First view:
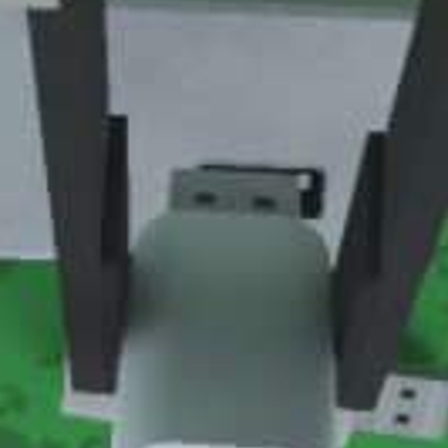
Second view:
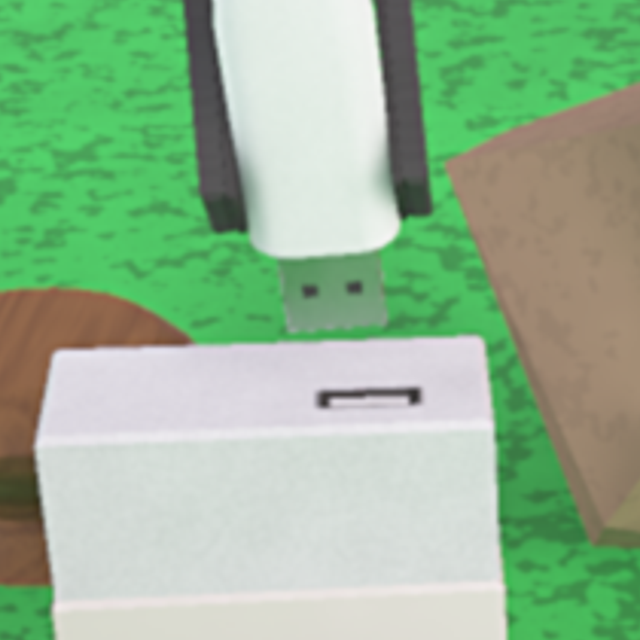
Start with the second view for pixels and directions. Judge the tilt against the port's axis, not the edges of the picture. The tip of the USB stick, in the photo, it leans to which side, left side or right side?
right

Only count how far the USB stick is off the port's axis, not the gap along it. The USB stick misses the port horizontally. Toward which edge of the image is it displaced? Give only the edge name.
left

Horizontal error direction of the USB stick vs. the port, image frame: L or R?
L

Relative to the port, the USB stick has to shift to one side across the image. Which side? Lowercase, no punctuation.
right

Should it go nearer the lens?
Yes

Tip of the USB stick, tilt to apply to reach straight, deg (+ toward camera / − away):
10°

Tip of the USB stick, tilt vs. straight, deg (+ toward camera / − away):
-10°

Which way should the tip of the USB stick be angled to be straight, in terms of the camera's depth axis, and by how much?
Toward the camera, 10°
